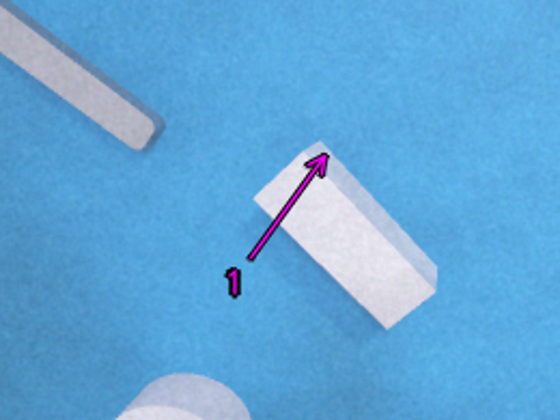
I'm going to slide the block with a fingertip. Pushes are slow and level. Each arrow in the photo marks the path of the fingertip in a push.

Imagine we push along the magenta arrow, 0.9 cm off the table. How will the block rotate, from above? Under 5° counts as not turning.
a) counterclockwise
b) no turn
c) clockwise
c
